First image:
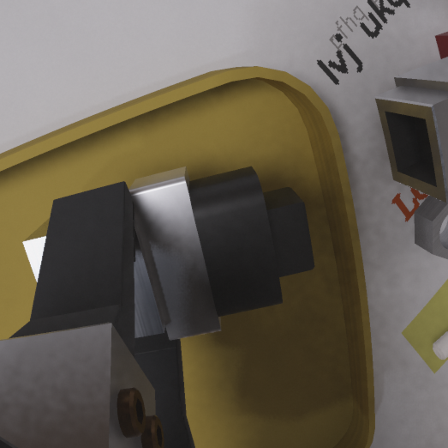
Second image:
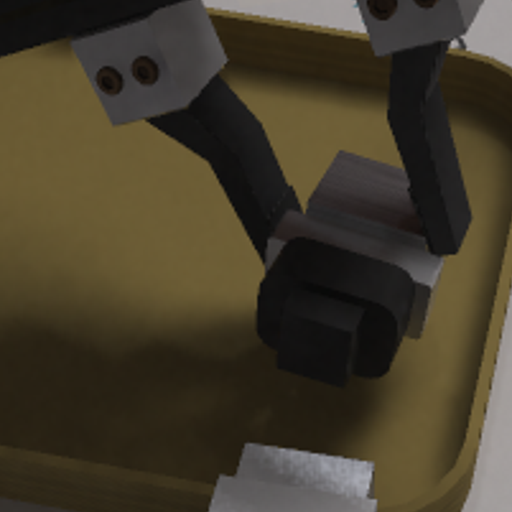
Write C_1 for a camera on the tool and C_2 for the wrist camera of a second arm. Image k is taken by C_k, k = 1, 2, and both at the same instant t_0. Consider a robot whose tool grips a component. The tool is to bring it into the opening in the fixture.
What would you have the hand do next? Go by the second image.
Tilt the component's tail end 8° left and 11° towards the camera, pivoting on its leading end. Twist it 6° clockwise, as seen from its tail end. Move the component 6.1 mm right and 1.7 mm towards the camera. Then slide it straight in.

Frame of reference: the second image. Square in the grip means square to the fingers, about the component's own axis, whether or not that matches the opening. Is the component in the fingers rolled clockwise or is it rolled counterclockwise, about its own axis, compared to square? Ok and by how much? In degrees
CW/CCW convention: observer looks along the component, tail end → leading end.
Counterclockwise, 30°
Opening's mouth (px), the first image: (410, 147)
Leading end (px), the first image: (303, 225)
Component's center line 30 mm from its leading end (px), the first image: (164, 257)
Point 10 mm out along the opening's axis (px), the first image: (376, 163)
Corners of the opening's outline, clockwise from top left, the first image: (384, 111), (425, 119), (436, 187), (397, 171)
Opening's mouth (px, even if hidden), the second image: (313, 487)
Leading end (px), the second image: (313, 351)
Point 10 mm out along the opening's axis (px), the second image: (324, 441)
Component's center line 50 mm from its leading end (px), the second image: (383, 218)
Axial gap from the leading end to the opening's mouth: 30.2 mm
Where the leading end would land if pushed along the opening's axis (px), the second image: (276, 483)
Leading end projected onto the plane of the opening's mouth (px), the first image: (414, 173)
